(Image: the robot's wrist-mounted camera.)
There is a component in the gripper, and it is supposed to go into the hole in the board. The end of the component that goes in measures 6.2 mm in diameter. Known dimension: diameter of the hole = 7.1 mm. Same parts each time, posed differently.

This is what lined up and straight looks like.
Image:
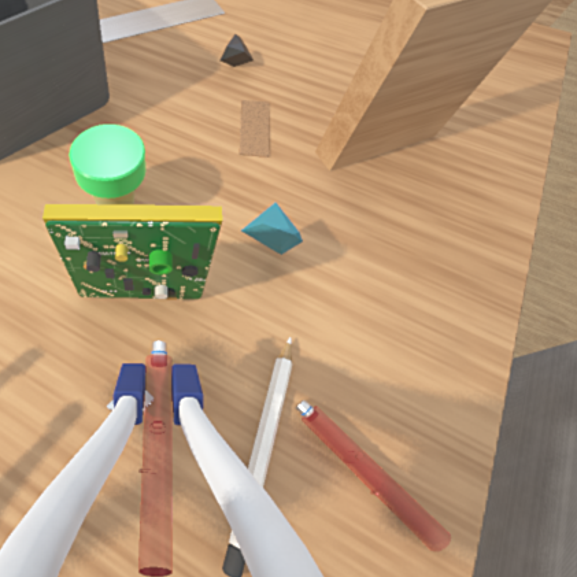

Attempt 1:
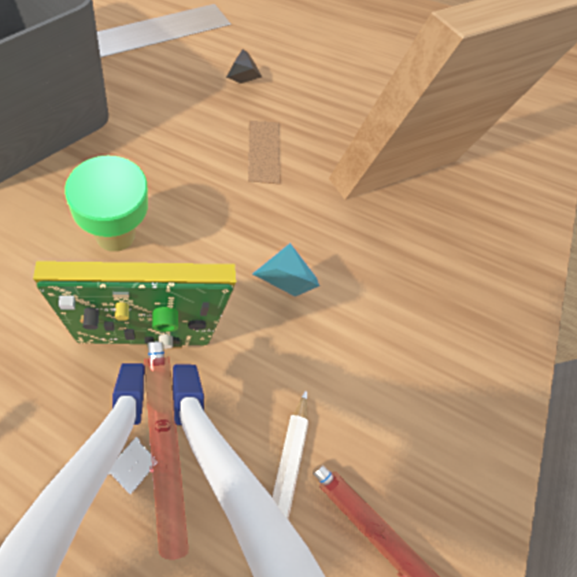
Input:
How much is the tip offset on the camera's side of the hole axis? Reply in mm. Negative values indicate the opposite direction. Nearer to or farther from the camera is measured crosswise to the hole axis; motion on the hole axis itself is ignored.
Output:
0
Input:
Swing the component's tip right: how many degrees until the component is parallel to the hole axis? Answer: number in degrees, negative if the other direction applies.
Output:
6.1
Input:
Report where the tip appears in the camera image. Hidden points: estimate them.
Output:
(155, 342)
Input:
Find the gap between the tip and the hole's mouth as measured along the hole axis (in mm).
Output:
6

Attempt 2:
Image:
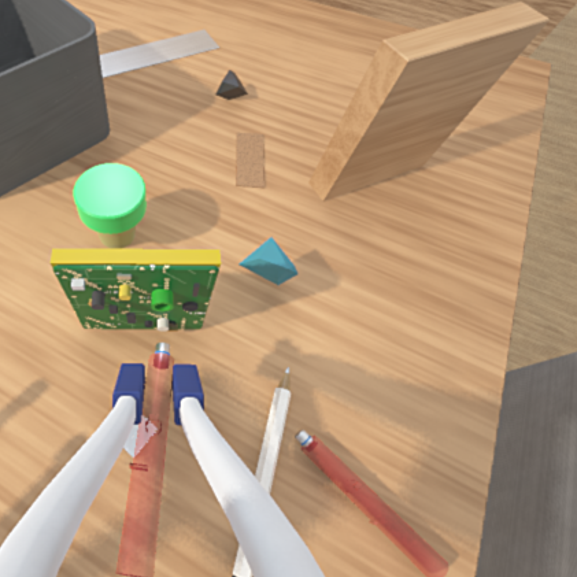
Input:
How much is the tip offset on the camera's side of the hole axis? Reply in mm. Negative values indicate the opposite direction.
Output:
10
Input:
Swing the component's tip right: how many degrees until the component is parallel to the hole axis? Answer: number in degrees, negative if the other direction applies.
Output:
-6.4
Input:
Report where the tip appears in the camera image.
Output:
(163, 346)
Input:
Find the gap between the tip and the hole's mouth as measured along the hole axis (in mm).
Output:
22

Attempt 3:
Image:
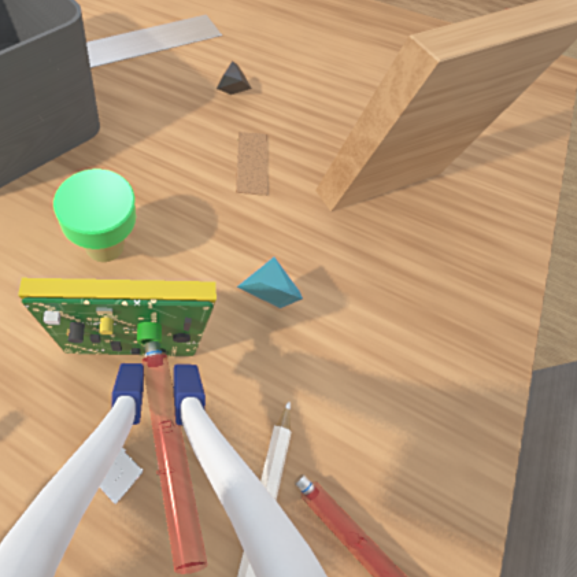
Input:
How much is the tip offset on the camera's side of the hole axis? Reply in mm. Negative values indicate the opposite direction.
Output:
1
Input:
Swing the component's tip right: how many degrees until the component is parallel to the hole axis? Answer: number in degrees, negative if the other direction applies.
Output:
11.0
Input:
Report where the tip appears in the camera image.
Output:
(151, 343)
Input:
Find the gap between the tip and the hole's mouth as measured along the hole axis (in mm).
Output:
1

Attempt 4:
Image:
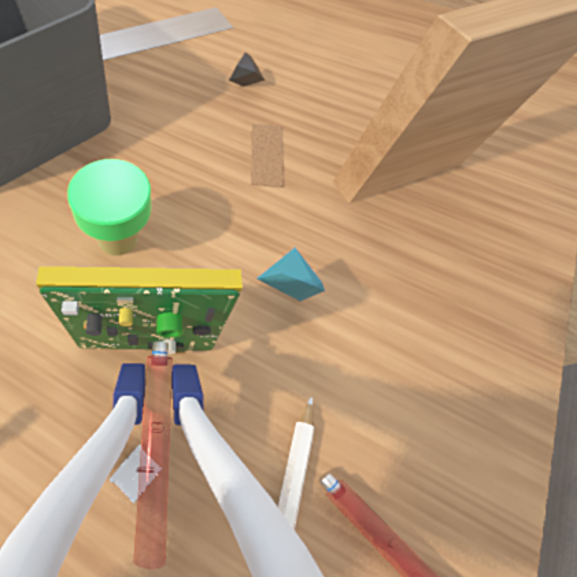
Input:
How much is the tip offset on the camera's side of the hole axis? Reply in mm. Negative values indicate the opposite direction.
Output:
-3
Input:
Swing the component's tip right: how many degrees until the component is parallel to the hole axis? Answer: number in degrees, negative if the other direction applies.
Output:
-2.2
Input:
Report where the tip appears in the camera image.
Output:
(160, 342)
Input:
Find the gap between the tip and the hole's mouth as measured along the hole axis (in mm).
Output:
3
